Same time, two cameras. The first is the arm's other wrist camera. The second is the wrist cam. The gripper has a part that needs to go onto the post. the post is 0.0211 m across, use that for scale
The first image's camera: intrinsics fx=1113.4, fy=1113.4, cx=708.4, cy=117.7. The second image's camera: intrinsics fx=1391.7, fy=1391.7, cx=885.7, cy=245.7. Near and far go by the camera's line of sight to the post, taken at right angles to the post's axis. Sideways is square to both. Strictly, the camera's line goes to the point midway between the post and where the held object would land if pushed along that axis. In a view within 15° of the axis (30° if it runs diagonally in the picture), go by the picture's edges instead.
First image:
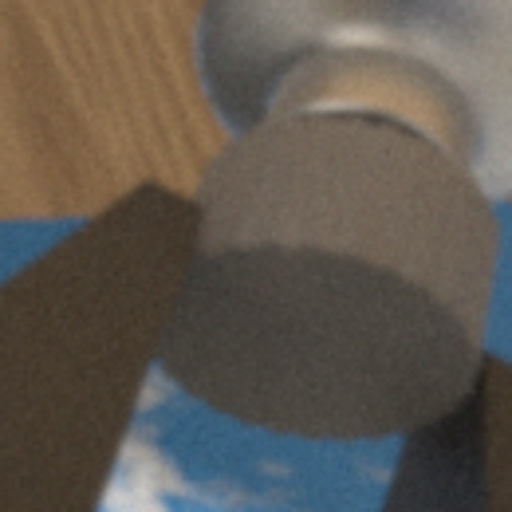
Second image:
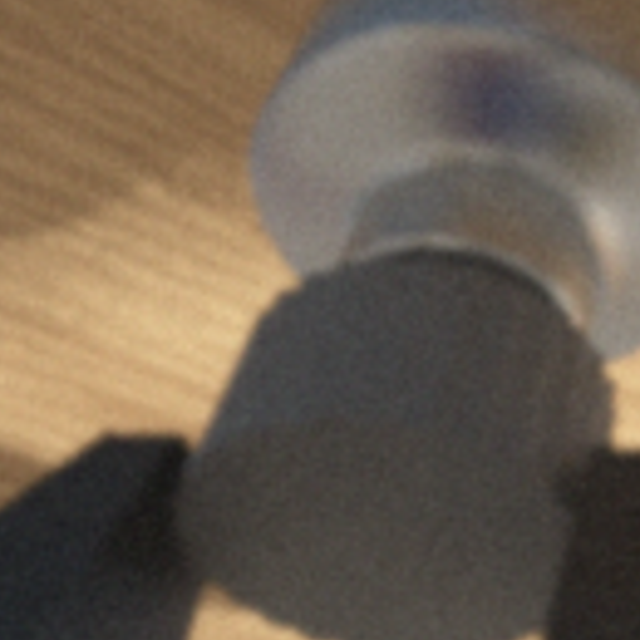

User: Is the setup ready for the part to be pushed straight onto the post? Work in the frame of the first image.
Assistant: Yes. It's lined up and straight, so guide it straight on.
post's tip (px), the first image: (359, 183)
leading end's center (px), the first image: (352, 223)
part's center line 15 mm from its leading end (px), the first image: (313, 351)
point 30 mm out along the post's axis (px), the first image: (278, 448)
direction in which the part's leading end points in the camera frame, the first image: [-0.01, -0.67, 0.74]
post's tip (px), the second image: (454, 337)
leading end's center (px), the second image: (436, 390)
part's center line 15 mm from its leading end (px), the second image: (387, 549)
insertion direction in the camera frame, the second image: [-0.01, -0.67, 0.74]
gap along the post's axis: 5.5 mm
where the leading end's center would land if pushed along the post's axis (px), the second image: (451, 340)
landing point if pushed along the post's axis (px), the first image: (364, 183)
